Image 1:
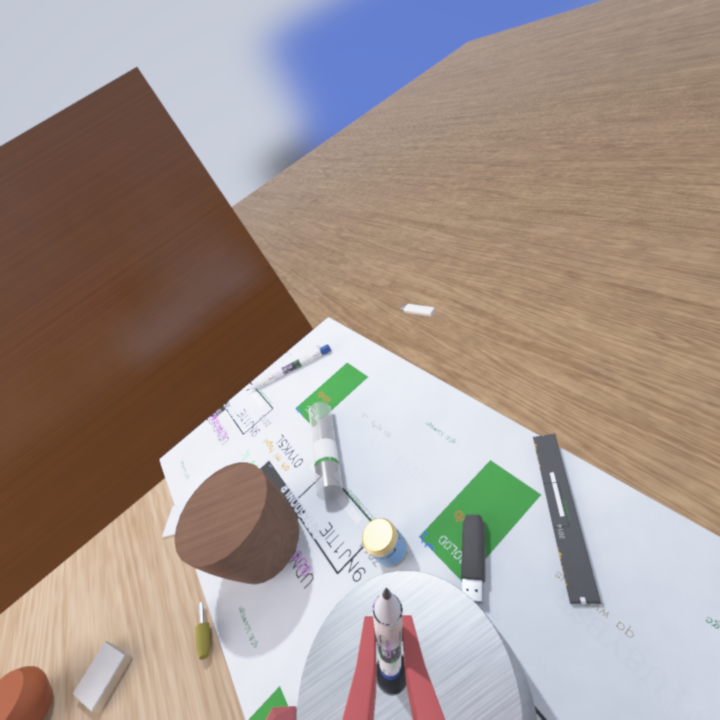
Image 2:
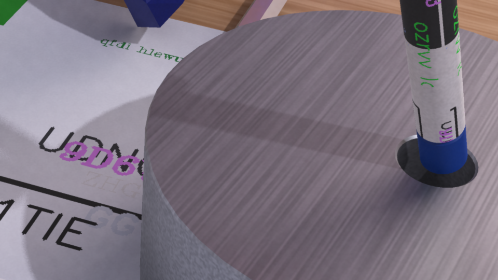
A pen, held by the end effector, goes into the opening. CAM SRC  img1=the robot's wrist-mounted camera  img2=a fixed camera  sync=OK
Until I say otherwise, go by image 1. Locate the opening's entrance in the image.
(392, 672)
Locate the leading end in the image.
(390, 667)
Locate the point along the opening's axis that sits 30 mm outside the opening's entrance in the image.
(368, 658)
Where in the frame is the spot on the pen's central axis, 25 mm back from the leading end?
(389, 656)
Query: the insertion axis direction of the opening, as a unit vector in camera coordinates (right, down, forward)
[0.41, 0.67, 0.61]
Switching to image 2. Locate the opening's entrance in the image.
(436, 160)
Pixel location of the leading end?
(443, 158)
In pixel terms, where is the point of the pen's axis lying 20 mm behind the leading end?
(437, 98)
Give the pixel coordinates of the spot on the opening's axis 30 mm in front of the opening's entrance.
(468, 46)
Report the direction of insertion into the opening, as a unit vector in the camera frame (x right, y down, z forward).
[-0.10, 0.78, 0.62]
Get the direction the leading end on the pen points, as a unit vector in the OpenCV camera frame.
[0.21, 0.63, 0.75]
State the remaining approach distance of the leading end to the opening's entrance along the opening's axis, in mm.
2 mm
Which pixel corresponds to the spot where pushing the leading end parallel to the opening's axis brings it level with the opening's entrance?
(442, 164)
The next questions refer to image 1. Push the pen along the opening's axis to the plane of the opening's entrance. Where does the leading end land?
(391, 668)
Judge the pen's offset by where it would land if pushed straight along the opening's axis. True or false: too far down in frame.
False
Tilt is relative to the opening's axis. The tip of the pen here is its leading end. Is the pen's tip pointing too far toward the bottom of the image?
Yes
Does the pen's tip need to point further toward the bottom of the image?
No
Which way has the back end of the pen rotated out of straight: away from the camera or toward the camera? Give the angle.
Toward the camera, 19.3°
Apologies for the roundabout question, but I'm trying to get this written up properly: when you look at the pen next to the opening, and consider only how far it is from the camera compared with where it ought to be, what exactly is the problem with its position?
It's too far from the camera
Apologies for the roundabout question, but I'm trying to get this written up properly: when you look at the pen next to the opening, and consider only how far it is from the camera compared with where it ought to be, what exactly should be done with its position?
Move it closer to the camera
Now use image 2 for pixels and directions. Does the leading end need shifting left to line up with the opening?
Yes
